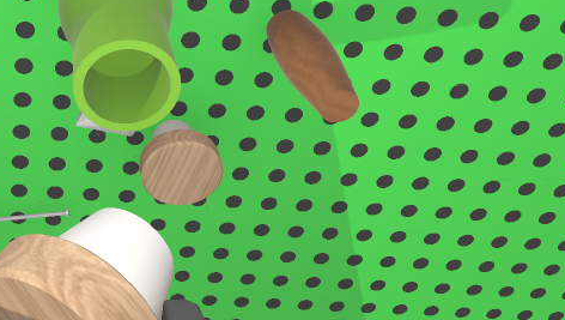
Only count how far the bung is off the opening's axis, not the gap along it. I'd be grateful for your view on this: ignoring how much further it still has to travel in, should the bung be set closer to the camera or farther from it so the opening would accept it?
farther

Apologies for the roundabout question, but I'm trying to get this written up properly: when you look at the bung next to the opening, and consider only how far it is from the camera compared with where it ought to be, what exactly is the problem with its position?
It's too close to the camera

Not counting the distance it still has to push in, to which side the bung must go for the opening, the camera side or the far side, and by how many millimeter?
To the far side, 4 mm.

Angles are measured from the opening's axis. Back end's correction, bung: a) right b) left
a

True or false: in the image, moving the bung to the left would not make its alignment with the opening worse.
False
